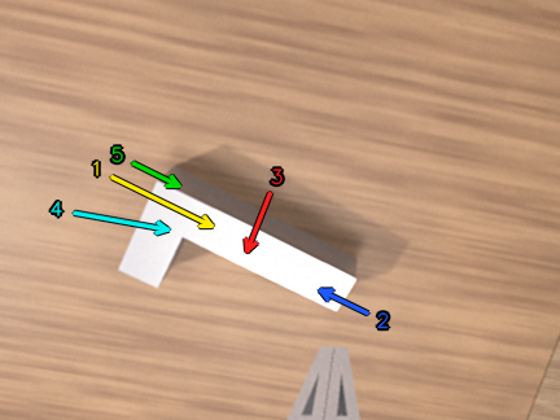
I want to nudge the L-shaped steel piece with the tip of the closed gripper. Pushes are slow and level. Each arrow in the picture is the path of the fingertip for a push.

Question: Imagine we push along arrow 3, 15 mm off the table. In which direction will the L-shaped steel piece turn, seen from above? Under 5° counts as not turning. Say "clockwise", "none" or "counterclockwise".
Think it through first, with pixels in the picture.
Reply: The push goes from [270, 193] to [247, 250].
In the picture, it goes mostly down.
The center of mass is at [232, 239]. Projected to the push's height, it's at [230, 243].
The push's line passes right of the center of mass.
Pushing down, right of the center of mass, turns it clockwise.
Answer: clockwise
